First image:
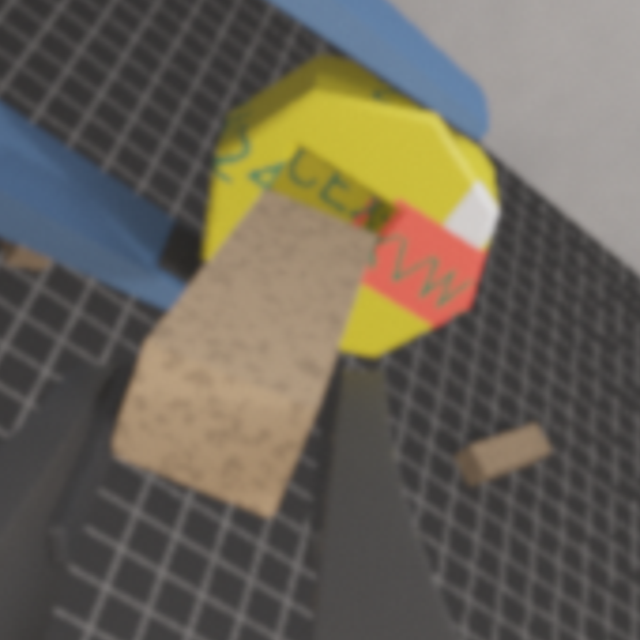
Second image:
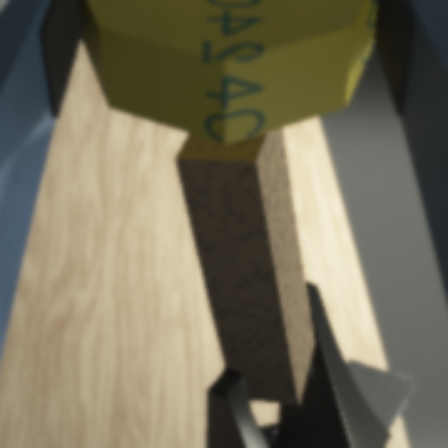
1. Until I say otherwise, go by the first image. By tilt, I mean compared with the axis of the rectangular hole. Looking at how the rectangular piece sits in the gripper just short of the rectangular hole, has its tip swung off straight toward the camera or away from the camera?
Its tip has swung 12° away from the camera.

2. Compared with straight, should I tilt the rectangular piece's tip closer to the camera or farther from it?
Closer to the camera.

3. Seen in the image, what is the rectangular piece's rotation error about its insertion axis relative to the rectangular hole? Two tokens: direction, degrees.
anticlockwise 13

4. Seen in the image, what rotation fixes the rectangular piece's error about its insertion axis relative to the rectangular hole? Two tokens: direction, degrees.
clockwise 13

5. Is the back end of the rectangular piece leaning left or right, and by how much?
Left, 6°

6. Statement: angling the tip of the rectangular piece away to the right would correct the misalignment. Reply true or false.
false

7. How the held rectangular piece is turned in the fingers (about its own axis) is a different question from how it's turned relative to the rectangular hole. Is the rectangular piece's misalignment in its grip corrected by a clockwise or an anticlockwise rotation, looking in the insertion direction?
Anticlockwise

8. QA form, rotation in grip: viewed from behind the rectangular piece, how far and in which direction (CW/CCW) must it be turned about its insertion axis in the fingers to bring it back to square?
21° CCW

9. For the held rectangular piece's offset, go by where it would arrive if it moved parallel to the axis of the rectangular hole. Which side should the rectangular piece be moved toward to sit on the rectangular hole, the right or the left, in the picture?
right
